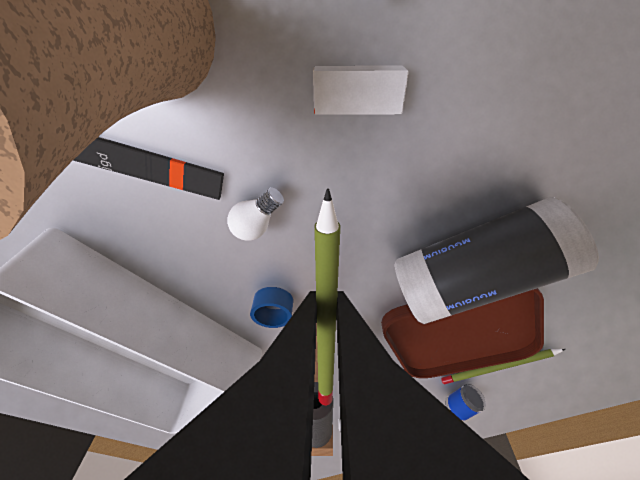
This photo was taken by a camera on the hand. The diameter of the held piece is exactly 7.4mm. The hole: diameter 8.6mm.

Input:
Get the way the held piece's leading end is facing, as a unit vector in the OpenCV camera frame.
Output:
[-0.01, 0.78, 0.63]

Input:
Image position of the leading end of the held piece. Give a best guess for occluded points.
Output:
[325, 398]

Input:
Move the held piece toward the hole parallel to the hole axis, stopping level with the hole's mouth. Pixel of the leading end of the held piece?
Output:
[325, 400]

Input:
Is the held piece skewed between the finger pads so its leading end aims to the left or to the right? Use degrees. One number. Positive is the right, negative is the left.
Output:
0

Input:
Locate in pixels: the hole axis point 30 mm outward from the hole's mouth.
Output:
[313, 373]

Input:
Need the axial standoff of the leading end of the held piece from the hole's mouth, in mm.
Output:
2.5

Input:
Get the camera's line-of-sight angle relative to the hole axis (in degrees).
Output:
21

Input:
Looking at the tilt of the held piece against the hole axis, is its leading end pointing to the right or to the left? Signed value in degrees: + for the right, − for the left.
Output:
0

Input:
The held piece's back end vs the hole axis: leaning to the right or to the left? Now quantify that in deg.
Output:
0°

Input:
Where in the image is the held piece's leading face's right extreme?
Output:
[330, 398]

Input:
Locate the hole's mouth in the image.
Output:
[315, 400]

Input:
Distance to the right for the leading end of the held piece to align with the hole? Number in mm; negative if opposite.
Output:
-5.5

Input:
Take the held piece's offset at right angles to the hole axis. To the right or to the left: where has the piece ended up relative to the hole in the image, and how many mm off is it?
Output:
To the right, 5.5 mm

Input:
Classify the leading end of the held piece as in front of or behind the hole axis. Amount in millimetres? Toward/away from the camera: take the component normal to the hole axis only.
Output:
0.4 mm in front

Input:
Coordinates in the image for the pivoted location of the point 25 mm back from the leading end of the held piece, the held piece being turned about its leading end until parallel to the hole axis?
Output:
[325, 376]
